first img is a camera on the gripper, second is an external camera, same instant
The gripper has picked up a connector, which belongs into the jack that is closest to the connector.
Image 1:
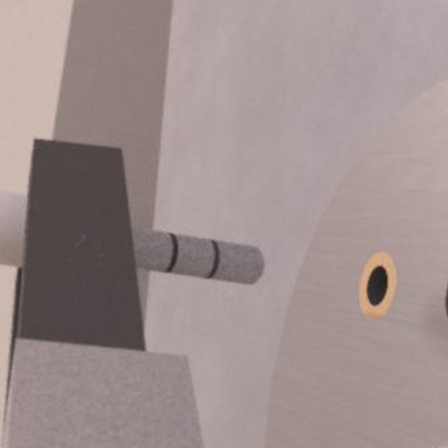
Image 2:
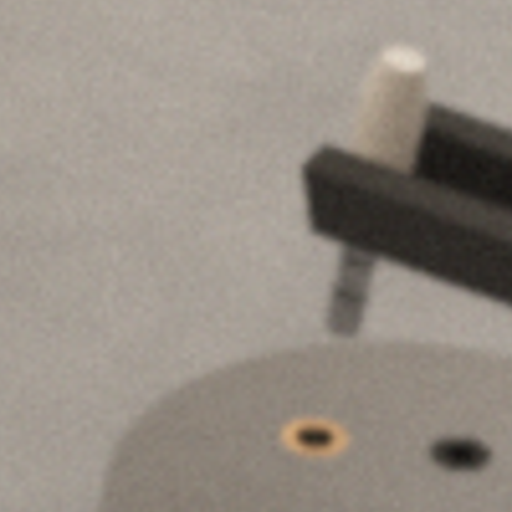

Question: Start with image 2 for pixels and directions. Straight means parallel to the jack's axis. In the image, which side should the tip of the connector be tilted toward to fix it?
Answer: Right
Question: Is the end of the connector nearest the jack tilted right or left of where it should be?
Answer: left
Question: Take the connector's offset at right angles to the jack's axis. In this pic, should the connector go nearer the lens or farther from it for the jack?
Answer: Farther
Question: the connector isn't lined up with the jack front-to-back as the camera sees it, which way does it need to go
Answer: back, away from the camera
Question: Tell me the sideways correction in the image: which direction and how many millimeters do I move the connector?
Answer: Left, 3 mm
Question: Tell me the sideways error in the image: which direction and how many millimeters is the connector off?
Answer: Right, 3 mm
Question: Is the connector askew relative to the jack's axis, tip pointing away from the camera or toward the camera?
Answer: Away
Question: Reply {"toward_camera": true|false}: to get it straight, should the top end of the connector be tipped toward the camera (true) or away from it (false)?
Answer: {"toward_camera": false}
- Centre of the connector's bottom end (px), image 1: (257, 266)
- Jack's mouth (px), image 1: (377, 285)
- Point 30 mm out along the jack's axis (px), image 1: (219, 247)
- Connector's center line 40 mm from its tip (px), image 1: (31, 232)
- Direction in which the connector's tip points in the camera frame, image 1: [0.92, 0.20, 0.34]
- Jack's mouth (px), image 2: (315, 437)
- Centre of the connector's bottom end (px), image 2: (341, 330)
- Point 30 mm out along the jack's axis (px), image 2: (324, 294)
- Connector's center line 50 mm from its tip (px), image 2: (396, 93)
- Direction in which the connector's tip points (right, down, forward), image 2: [-0.25, 0.68, 0.69]
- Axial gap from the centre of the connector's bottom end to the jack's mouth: 24 mm
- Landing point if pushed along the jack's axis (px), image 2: (334, 445)
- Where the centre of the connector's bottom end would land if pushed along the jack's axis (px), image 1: (386, 297)
